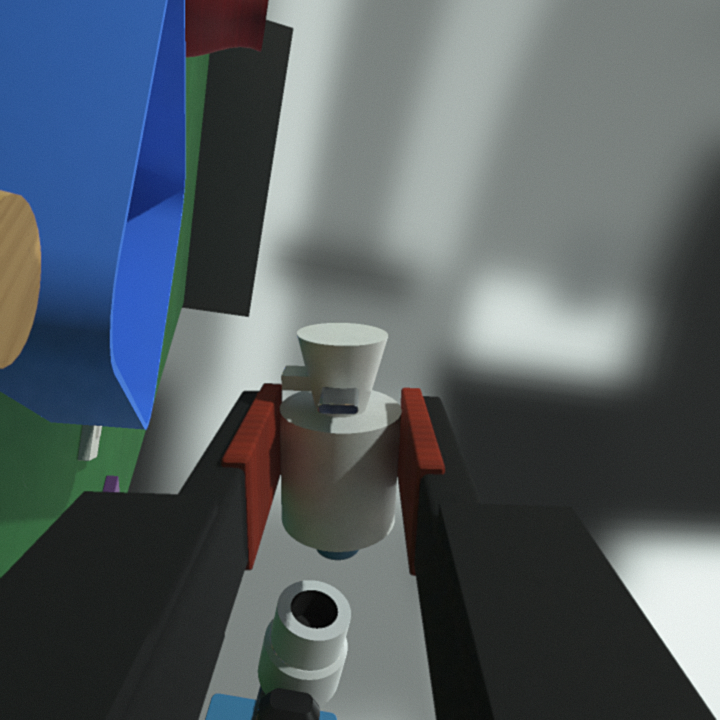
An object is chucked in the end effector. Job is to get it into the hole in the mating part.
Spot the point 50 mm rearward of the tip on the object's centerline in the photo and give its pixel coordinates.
[342, 361]
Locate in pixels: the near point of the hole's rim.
[309, 627]
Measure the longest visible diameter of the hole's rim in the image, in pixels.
49 px
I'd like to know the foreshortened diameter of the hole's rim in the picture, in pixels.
38 px
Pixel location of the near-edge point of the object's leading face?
[334, 560]
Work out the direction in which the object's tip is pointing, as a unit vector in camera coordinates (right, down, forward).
[-0.03, 0.95, 0.30]
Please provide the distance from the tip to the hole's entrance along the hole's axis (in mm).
18.1 mm
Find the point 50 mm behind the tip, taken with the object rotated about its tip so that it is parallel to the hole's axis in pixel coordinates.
[382, 368]
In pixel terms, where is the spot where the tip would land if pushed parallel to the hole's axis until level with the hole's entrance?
[324, 599]
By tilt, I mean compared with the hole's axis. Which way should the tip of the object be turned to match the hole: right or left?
Left
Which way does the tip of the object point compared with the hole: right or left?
Right
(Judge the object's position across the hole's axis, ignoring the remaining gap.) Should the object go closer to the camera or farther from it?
Closer
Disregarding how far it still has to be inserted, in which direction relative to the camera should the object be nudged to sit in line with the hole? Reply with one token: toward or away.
toward
